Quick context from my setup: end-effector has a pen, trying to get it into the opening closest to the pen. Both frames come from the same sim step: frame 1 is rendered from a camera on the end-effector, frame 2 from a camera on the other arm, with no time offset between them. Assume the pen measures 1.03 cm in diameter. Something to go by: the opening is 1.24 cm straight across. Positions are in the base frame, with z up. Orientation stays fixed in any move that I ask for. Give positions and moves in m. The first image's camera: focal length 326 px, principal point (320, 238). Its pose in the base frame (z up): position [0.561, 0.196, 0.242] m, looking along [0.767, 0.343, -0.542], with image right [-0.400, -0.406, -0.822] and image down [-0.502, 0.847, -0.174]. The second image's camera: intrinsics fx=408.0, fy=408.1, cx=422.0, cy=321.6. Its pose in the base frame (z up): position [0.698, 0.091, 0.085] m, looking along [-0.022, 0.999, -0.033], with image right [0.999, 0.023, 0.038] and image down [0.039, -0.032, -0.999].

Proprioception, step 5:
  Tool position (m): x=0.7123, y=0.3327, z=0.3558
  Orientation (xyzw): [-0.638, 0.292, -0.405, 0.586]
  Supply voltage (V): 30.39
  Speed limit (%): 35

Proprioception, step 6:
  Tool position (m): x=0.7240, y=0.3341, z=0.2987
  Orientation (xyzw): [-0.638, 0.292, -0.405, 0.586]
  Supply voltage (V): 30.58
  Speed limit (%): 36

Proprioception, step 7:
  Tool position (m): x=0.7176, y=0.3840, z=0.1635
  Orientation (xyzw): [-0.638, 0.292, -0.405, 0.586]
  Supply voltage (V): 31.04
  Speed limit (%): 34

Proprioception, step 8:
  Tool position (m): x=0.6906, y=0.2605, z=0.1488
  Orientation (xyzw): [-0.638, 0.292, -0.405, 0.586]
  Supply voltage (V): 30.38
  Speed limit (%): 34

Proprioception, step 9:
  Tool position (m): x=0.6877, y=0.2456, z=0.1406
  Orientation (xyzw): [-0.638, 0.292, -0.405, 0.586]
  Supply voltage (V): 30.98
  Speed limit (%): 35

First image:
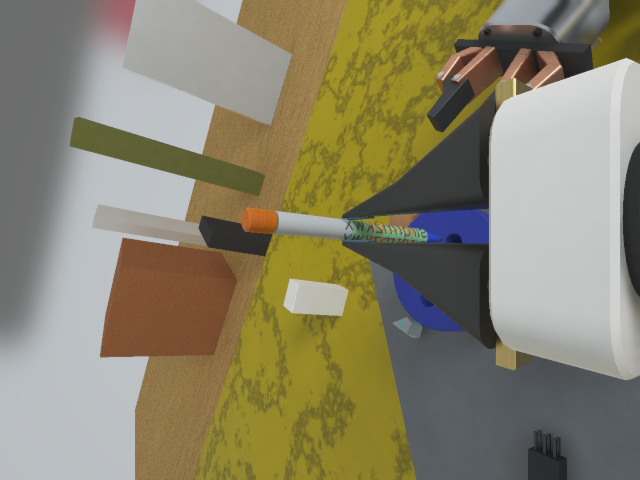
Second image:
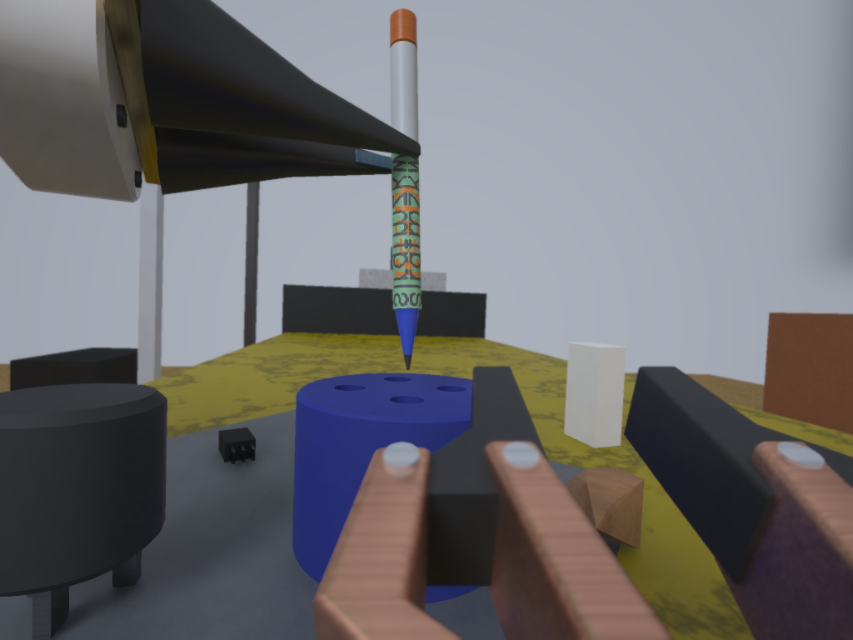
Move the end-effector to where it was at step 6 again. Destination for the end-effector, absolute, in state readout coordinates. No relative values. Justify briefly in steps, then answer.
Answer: Now at x=0.6877, y=0.2456, z=0.1406
Move by x=0.0363, y=0.0885, z=0.1581
x: 0.6877 + 0.0363 = 0.7240
y: 0.2456 + 0.0885 = 0.3341
z: 0.1406 + 0.1581 = 0.2987
Answer: x=0.7240, y=0.3341, z=0.2987
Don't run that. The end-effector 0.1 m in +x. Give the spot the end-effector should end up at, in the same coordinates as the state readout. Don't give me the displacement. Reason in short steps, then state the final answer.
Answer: Now at x=0.6877, y=0.2456, z=0.1406
Move by x=0.1000, y=0.0000, z=0.0000
x: 0.6877 + 0.1000 = 0.7877
y: 0.2456 + 0.0000 = 0.2456
z: 0.1406 + 0.0000 = 0.1406
Answer: x=0.7877, y=0.2456, z=0.1406
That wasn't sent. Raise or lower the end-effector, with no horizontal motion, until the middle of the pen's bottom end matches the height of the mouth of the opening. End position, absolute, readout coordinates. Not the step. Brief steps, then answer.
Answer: Now at x=0.6877, y=0.2456, z=0.1406
Move by x=0.0000, y=0.0000, z=-0.0108
x: 0.6877 + 0.0000 = 0.6877
y: 0.2456 + 0.0000 = 0.2456
z: 0.1406 - 0.0108 = 0.1298
Answer: x=0.6877, y=0.2456, z=0.1298
